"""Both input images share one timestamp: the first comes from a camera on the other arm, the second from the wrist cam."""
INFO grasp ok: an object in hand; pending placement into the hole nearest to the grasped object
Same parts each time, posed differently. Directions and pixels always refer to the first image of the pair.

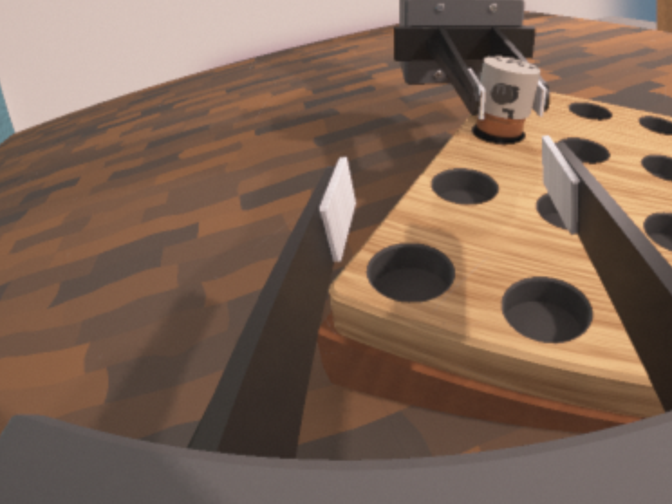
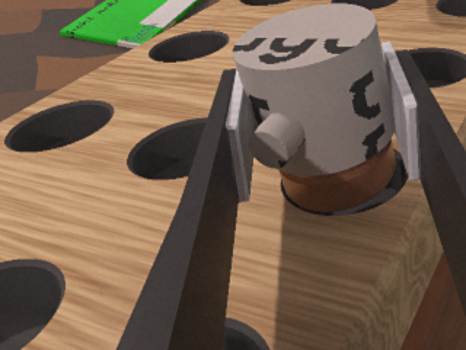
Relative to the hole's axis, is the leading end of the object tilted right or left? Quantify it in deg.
left, 5 degrees
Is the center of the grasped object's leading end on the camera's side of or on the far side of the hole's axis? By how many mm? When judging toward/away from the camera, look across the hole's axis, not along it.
far side, 2 mm
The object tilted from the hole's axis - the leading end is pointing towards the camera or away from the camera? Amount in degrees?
towards, 4 degrees

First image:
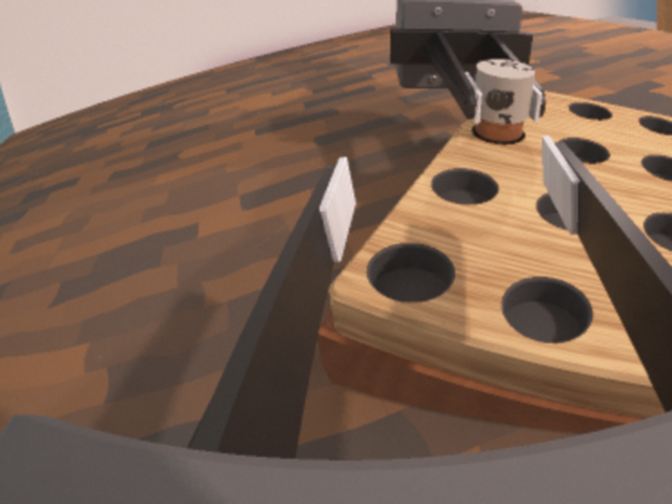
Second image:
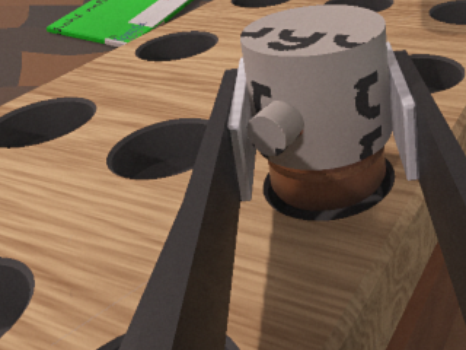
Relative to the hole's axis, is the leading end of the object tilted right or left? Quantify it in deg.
0 degrees
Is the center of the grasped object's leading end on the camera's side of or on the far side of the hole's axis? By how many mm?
0 mm
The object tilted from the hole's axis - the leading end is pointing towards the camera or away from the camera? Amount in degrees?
0 degrees

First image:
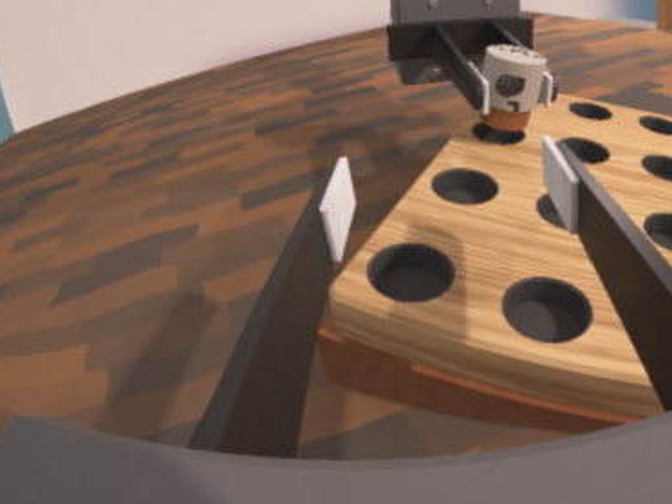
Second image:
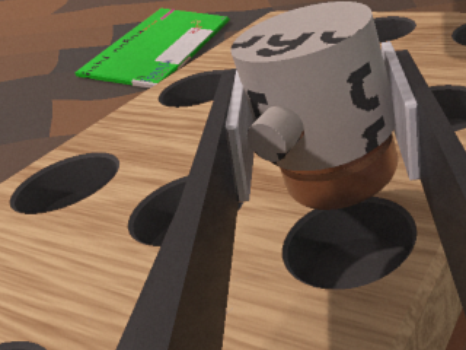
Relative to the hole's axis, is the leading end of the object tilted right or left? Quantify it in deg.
left, 4 degrees
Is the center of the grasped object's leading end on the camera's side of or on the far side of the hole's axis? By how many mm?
camera's side, 7 mm
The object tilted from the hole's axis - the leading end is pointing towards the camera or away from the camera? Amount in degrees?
towards, 1 degree

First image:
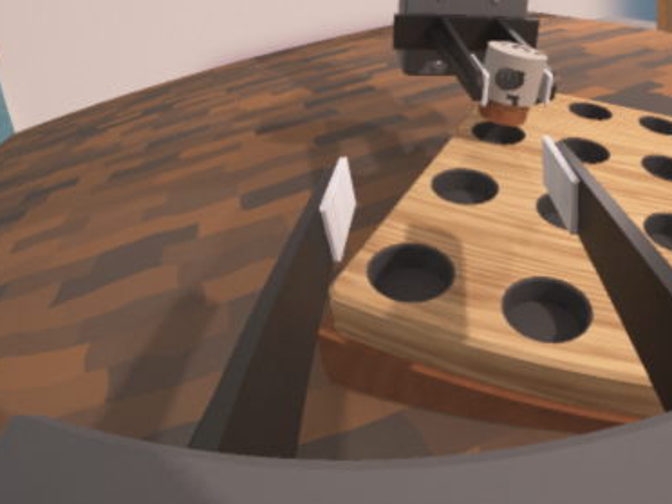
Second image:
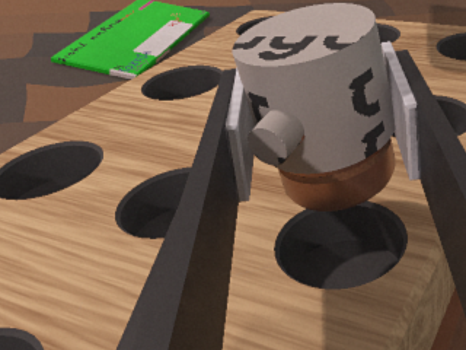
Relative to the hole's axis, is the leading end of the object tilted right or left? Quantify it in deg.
left, 7 degrees
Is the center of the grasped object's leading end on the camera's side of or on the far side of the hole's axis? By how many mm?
camera's side, 6 mm
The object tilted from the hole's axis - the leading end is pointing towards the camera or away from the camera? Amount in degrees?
towards, 4 degrees

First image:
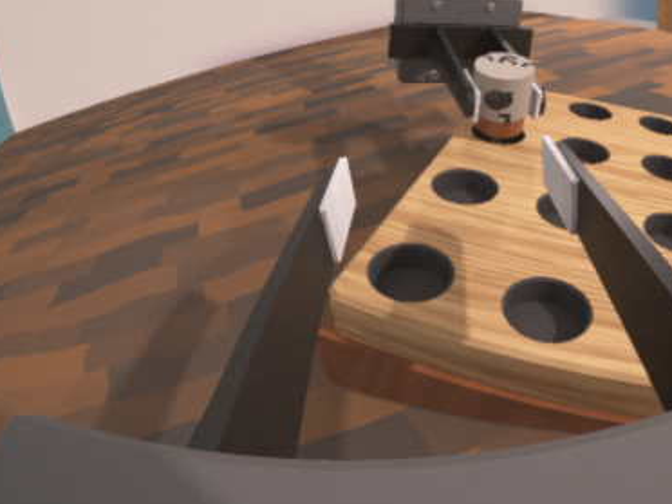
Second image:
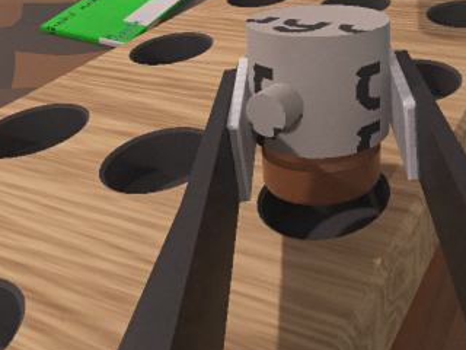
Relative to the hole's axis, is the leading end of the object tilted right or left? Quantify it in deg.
right, 2 degrees
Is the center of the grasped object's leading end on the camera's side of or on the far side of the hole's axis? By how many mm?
0 mm
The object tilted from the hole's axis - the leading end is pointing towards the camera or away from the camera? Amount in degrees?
away, 9 degrees

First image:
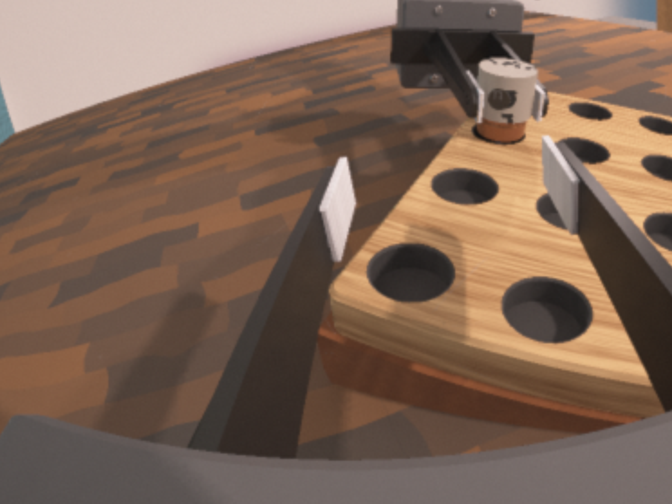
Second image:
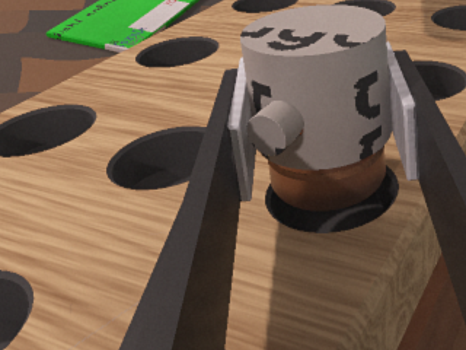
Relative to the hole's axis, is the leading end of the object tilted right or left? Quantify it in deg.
0 degrees
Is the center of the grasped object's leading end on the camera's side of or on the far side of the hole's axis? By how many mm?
camera's side, 2 mm
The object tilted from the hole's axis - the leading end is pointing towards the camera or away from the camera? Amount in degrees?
0 degrees
